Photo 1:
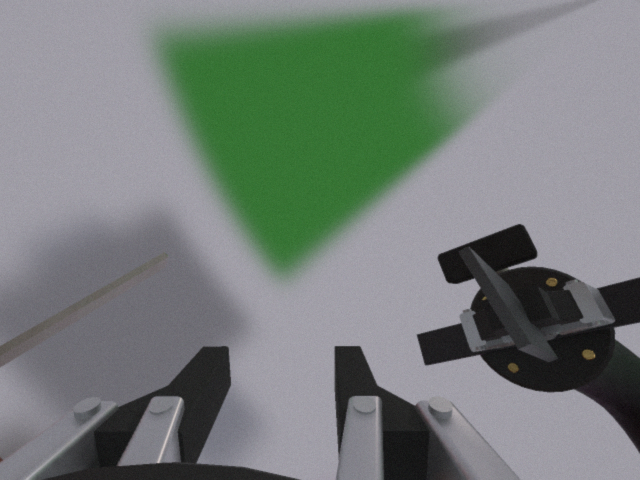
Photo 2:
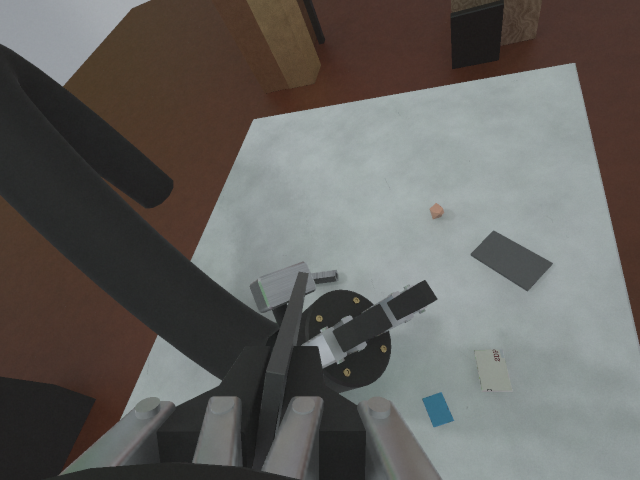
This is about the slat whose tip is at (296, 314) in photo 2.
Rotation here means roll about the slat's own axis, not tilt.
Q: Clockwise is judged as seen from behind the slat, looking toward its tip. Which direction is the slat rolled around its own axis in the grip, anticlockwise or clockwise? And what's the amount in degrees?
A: 10° clockwise
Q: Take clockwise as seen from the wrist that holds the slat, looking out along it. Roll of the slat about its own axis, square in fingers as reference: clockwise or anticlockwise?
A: clockwise
